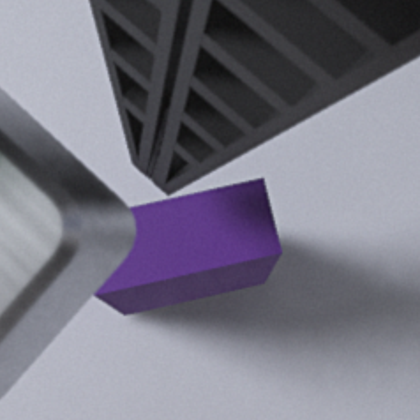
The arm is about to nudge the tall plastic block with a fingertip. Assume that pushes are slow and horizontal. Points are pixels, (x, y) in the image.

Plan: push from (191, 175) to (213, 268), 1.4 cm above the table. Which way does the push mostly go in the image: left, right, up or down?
down

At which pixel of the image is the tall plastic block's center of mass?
(184, 256)

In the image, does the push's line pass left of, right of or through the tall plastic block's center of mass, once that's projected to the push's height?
Right of it

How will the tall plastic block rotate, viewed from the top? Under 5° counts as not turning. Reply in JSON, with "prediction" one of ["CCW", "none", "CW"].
{"prediction": "CW"}
